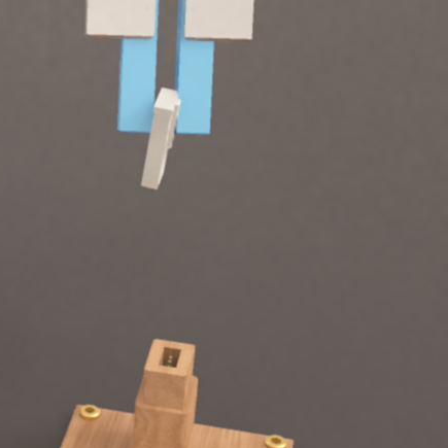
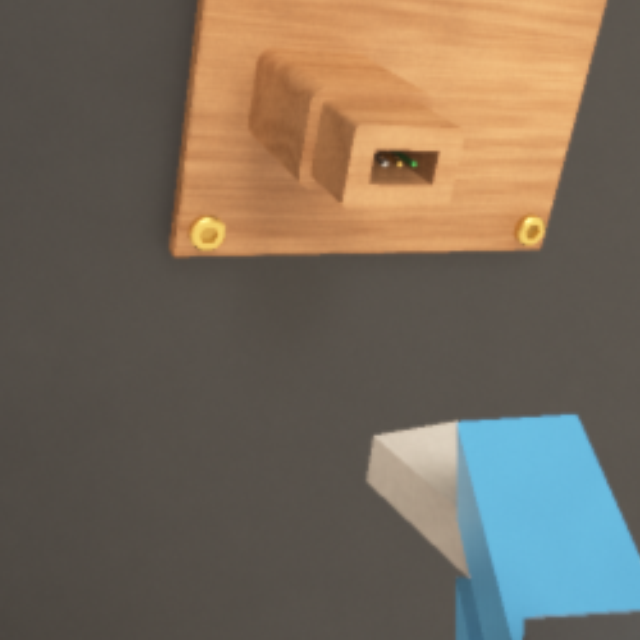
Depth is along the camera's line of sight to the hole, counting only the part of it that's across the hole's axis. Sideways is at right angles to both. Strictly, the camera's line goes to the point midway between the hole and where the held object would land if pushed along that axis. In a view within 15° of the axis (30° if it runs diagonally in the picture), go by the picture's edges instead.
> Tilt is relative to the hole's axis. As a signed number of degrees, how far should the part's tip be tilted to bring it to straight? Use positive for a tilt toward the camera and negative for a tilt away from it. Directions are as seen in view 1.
+7.8°
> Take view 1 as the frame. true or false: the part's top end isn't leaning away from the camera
true
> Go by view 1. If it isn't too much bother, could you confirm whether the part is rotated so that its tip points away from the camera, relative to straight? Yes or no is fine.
Yes
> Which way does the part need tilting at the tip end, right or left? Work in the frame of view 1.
Right
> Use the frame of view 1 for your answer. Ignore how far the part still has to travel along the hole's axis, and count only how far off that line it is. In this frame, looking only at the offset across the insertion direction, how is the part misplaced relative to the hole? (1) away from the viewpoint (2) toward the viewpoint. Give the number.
1
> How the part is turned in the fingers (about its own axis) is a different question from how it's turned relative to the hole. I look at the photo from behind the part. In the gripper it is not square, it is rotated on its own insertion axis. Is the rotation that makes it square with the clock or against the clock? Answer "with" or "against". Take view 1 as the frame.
against
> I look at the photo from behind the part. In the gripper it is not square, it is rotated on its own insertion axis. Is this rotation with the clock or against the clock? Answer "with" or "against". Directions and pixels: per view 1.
with
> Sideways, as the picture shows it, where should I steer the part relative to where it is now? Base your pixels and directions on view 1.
Further right
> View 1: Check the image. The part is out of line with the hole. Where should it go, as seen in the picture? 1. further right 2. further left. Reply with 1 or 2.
1
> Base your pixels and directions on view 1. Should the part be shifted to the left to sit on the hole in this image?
No
